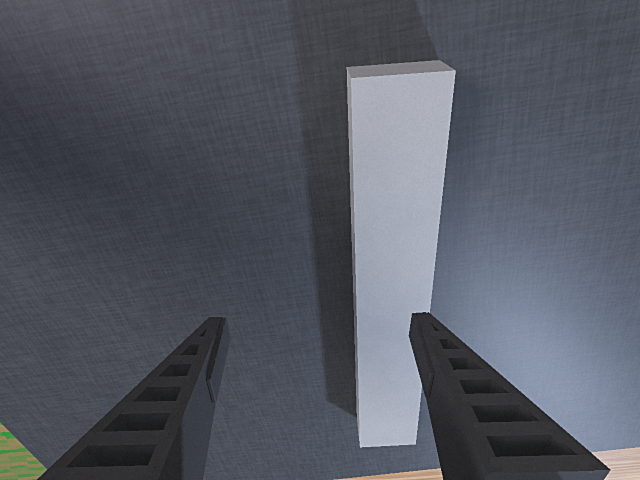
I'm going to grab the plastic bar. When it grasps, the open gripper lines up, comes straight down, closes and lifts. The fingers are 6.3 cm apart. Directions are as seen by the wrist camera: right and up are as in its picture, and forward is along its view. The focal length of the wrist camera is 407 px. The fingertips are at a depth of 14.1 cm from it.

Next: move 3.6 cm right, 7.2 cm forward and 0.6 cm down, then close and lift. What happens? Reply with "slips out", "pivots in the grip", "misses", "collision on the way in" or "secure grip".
secure grip

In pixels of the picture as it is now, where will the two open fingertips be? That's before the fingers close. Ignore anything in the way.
(328, 309) and (448, 306)

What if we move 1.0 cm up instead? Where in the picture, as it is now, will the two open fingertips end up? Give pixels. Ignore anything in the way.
(228, 298) and (409, 294)

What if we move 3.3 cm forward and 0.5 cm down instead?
(245, 322) and (393, 318)

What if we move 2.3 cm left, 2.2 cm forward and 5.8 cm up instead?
(183, 172) and (340, 169)

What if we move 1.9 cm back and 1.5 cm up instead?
(214, 292) and (423, 288)
